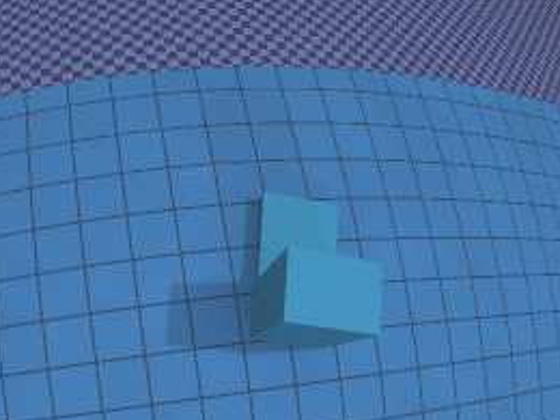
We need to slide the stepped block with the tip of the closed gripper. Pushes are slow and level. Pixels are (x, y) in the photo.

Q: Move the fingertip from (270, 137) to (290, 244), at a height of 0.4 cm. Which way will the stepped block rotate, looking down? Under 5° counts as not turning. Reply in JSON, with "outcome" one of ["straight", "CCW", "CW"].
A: {"outcome": "straight"}
